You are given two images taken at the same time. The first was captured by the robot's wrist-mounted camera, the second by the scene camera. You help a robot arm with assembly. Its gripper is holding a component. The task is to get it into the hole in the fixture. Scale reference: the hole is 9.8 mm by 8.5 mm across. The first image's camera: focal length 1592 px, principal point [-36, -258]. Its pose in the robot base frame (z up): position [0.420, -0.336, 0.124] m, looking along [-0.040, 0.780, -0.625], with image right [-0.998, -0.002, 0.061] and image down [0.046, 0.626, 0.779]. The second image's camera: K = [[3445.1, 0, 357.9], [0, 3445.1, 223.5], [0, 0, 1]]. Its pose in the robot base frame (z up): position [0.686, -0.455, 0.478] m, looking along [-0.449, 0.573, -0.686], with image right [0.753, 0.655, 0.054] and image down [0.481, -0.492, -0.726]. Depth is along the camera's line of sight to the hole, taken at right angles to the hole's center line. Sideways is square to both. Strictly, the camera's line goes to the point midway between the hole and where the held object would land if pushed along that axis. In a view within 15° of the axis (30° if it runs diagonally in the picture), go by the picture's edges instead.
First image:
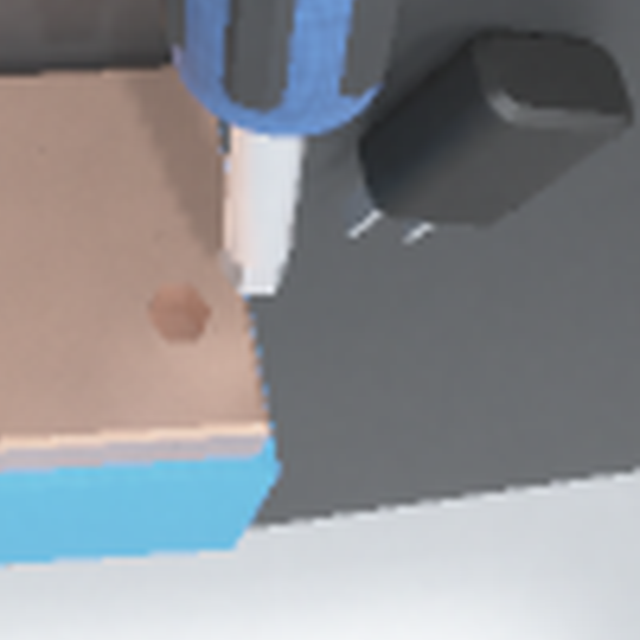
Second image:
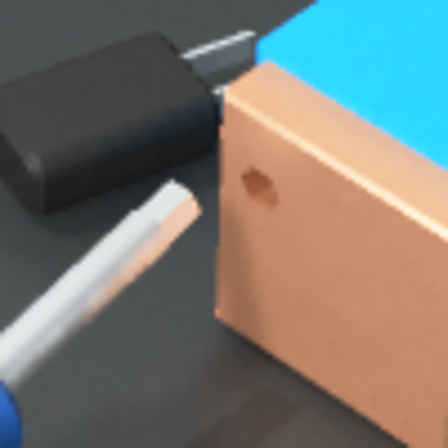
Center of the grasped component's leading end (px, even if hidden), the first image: [253, 269]
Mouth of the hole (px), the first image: [178, 312]
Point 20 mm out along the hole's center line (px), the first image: [194, 263]
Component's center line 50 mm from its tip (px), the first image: [272, 89]
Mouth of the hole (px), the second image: [260, 189]
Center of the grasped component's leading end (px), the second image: [182, 199]
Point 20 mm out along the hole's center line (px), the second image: [187, 243]
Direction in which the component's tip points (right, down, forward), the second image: [0.59, -0.59, 0.55]
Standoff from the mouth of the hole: 10 mm
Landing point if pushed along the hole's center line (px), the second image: [220, 172]
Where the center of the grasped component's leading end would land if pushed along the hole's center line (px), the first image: [243, 295]
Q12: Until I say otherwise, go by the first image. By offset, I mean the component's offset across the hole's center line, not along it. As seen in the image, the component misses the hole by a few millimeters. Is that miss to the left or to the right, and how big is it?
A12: To the right, 8 mm
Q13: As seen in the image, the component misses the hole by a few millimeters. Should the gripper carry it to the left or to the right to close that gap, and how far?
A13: To the left, 8 mm
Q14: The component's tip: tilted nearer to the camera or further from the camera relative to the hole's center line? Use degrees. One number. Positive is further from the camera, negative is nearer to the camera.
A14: -2
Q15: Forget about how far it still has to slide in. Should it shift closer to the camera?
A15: Yes
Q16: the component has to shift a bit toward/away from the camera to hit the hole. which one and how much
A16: toward, 6 mm
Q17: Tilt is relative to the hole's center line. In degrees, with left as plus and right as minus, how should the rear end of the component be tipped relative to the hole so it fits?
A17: -6°
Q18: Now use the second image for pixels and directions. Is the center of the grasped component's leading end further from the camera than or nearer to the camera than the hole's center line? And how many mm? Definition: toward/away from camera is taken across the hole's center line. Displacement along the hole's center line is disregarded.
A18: Further, 7 mm
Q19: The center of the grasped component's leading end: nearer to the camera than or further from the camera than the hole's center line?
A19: Further
